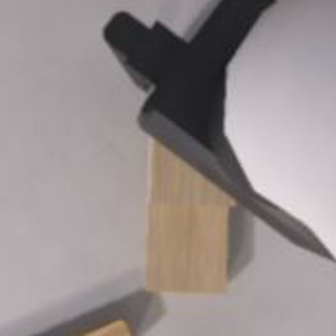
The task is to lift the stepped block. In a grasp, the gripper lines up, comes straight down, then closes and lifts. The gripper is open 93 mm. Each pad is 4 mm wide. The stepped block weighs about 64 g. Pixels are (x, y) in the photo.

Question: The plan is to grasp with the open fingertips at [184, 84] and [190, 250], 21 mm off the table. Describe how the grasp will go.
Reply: It's held firmly, and lifts cleanly.
